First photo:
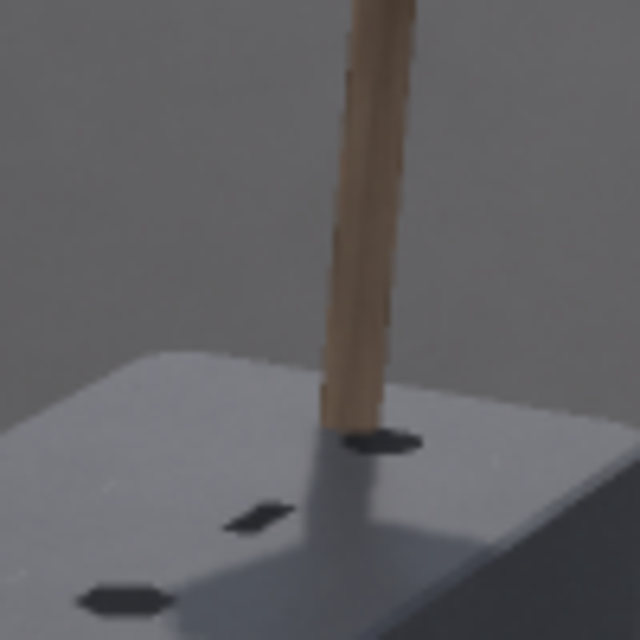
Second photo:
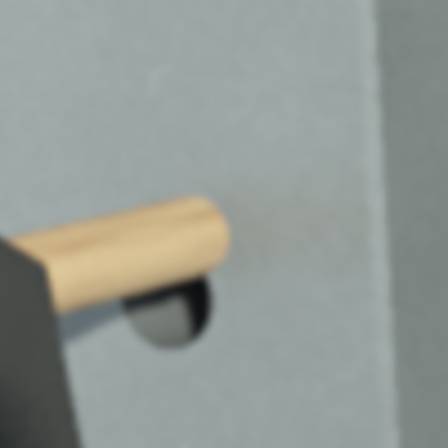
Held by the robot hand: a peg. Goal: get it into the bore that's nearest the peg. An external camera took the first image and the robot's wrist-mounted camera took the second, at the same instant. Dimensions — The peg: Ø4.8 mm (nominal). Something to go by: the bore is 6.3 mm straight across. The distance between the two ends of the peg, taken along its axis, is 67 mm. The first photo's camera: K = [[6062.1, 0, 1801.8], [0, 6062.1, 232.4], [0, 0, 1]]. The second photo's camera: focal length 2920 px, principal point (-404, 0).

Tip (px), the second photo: (191, 236)
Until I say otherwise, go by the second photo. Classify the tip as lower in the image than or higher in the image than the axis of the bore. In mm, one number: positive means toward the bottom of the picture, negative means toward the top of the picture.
-3.4
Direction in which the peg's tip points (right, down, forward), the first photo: [-0.14, 0.96, 0.23]
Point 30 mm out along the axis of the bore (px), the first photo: (393, 73)
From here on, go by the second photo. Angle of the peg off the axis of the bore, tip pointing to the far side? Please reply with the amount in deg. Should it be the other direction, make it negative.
+2
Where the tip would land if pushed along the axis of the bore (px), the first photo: (349, 427)
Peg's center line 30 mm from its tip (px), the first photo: (380, 55)
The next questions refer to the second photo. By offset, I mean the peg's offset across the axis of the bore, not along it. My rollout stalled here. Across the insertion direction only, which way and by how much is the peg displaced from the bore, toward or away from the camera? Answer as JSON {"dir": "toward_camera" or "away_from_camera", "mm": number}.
{"dir": "toward_camera", "mm": 2.8}
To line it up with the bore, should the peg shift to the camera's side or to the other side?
the other side
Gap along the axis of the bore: 0.3 mm
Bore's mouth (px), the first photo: (381, 442)
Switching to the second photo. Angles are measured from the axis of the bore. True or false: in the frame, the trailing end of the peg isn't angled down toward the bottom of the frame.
False
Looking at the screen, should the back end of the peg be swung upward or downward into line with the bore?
upward
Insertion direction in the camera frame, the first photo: [-0.09, 0.96, 0.27]
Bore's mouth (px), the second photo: (166, 298)
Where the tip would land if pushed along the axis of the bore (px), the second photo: (194, 235)
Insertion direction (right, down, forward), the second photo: [0.67, -0.03, 0.75]
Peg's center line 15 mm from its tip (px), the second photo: (66, 268)
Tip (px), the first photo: (349, 423)
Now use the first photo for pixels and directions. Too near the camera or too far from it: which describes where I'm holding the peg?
Too far from it.
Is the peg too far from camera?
Yes
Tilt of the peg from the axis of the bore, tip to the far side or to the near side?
Near side
